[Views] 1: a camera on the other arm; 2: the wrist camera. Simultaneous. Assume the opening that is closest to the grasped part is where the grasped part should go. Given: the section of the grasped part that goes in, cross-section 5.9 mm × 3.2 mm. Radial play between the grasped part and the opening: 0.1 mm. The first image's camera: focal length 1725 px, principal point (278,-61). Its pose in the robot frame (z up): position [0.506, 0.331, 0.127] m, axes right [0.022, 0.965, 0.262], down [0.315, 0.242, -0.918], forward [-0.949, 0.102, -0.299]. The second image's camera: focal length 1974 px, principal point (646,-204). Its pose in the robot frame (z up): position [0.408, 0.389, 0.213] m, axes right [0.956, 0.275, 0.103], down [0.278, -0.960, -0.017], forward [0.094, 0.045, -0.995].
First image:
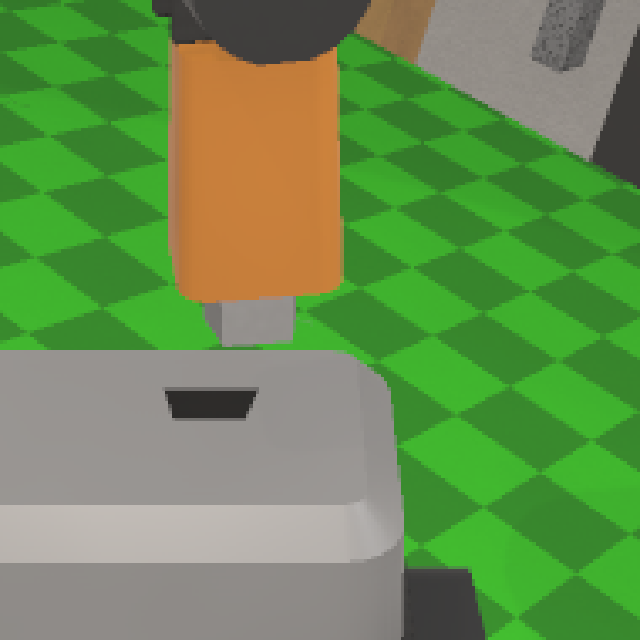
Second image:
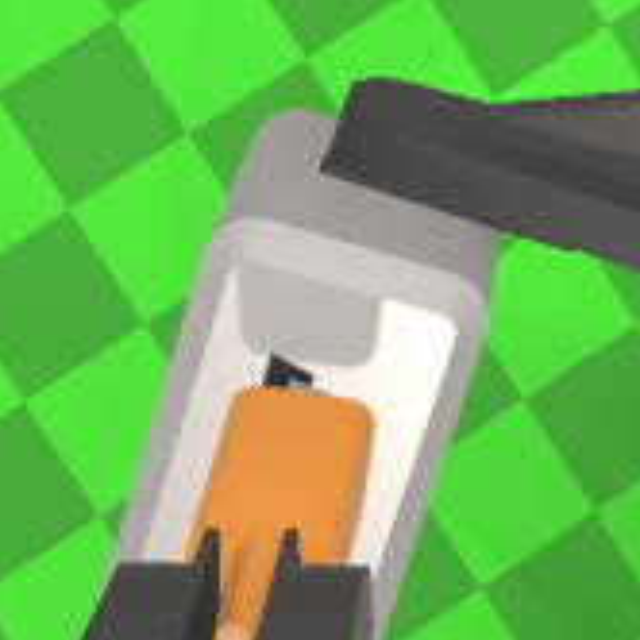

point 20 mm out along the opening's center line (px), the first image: (206,120)
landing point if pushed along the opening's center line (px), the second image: (321,370)
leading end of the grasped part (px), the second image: (307,418)
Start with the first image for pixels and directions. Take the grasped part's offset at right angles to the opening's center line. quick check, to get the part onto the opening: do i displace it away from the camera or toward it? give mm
away from the camera, 2.2 mm
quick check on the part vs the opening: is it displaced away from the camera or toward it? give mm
toward the camera, 2.2 mm
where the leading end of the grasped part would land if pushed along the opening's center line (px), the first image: (254,421)
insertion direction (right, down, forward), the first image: [0.00, 0.95, 0.31]
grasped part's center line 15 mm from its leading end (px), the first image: (252,110)
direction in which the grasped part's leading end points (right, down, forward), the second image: [-0.01, -0.23, 0.97]
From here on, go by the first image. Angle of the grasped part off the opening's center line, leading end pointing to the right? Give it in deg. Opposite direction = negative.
0
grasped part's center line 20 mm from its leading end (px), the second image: (257,597)
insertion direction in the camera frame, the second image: [-0.02, -0.23, 0.97]
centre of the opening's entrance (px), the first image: (210,403)
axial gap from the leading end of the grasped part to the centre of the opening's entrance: 6.5 mm
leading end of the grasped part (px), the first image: (254,331)
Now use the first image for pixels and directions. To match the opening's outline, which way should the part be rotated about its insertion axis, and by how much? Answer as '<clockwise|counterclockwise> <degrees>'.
clockwise 8
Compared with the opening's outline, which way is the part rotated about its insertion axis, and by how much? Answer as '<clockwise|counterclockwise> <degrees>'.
counterclockwise 8
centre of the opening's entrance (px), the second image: (283,396)
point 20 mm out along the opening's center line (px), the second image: (232,562)
